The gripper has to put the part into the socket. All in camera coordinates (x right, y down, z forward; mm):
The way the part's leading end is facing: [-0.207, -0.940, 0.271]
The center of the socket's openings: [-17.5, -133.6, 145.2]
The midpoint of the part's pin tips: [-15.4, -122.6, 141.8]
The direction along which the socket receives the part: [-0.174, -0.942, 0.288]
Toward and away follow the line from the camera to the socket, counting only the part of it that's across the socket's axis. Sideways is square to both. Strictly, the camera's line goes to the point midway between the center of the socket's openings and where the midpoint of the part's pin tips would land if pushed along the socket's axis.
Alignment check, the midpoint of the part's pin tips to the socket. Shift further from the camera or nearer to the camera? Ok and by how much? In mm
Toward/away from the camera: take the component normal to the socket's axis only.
0.0 mm
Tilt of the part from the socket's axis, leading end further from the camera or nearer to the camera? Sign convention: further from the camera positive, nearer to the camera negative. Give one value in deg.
-1
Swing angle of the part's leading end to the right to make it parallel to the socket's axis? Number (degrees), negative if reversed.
2
